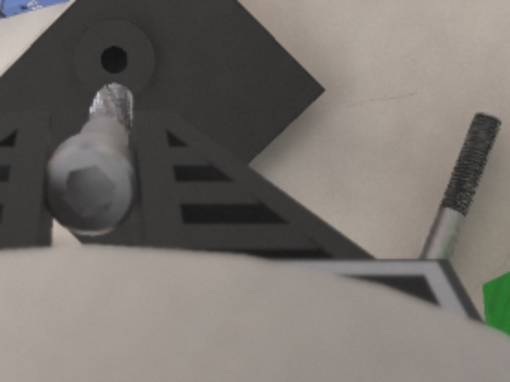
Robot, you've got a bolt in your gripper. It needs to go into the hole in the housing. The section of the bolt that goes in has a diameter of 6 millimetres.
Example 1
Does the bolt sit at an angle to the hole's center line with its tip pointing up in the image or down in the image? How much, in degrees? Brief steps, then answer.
Tip at [114, 102]
30 mm back along its center line: [99, 153]
If it were straight, that would be at [115, 147]
The difference has a component of 6.3 px down in the image
At about 8.73 px/mm, that's 6.3 / 8.73 = 0.7 mm
Its rear end leans asin(0.7 / 30) = 1° that way, so its tip points up in the image
So: 1° up
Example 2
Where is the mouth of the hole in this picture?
[114, 59]
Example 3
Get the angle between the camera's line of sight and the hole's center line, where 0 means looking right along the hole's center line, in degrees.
7
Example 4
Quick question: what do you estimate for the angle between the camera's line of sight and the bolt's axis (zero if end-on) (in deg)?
11
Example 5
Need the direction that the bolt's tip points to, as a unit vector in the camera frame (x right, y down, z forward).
[0.08, -0.15, 0.98]
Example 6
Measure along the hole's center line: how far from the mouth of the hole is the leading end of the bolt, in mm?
Can't tell exactly from nearly end-on: probably 53 to 73 mm. A look from the side would help.
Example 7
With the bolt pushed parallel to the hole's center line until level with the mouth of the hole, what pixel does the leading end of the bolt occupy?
[114, 53]
